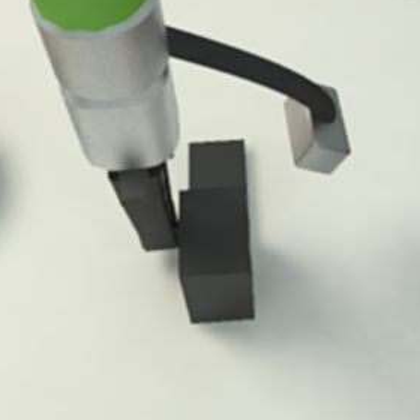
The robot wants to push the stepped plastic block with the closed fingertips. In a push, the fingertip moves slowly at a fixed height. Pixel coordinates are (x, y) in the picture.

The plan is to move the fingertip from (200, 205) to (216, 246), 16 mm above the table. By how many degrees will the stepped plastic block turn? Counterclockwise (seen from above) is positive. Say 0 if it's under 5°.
0
